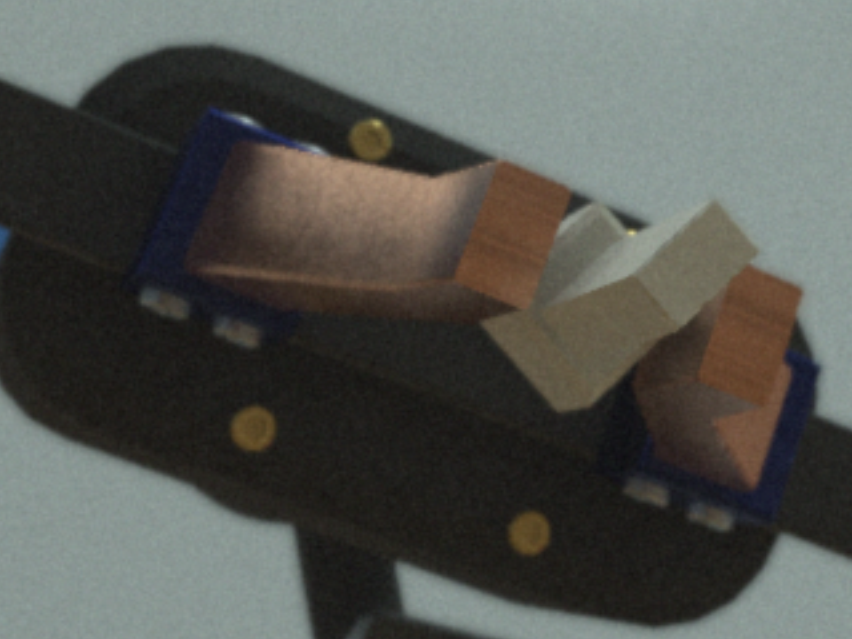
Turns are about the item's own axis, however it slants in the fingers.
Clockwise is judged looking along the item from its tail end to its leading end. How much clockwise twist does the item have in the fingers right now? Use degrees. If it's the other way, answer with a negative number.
-27

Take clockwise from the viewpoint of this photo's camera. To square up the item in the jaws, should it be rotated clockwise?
No

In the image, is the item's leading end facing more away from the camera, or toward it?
Toward

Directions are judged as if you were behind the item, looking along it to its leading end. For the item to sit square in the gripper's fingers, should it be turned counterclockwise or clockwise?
Clockwise
